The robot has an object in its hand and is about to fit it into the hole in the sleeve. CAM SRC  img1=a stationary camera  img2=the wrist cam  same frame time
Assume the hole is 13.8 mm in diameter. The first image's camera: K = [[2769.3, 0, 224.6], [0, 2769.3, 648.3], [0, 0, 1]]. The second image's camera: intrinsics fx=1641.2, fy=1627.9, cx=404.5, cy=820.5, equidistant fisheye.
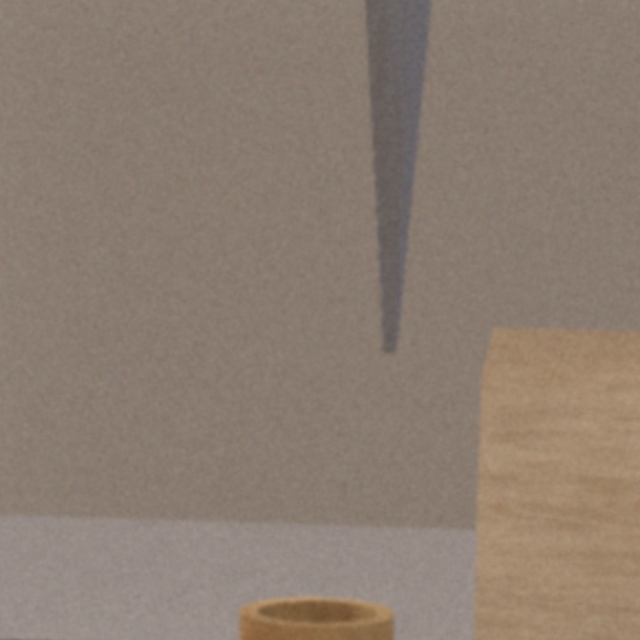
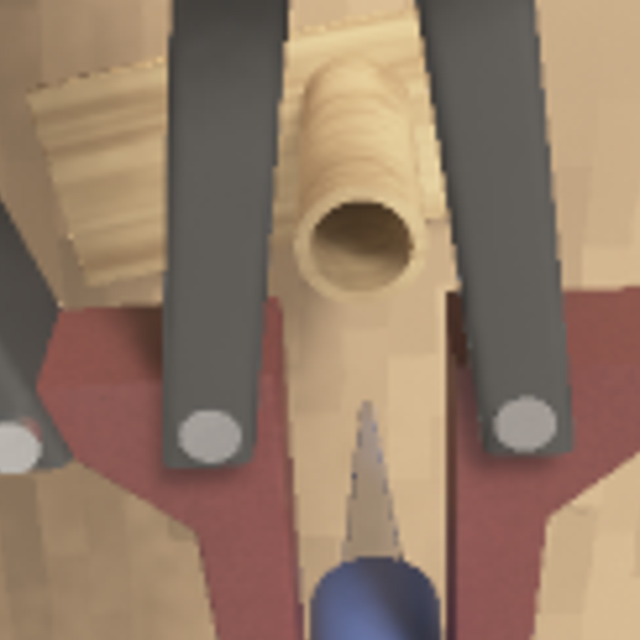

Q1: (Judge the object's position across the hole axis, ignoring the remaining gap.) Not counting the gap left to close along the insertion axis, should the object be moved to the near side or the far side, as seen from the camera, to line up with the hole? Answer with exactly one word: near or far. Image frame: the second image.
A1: near
